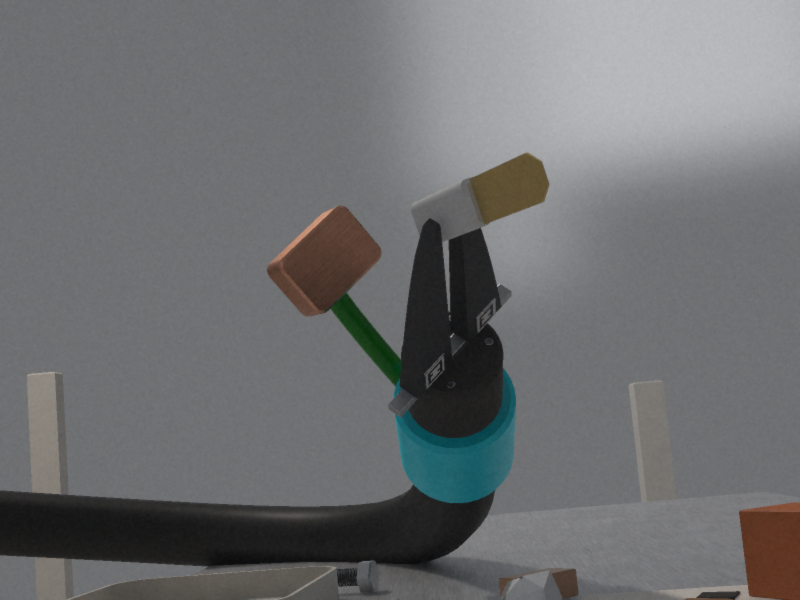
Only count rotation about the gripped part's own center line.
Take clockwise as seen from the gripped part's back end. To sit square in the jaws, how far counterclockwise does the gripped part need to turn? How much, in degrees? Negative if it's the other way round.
-25
